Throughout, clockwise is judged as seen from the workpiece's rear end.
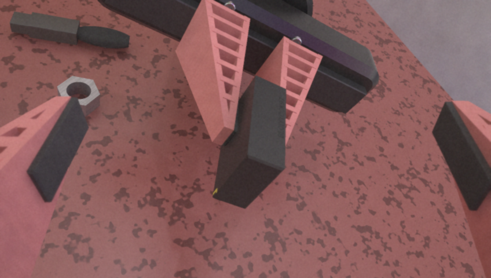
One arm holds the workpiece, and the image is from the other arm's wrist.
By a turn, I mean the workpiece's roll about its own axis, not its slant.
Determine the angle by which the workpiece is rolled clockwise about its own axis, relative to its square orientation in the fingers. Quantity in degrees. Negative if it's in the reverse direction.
3
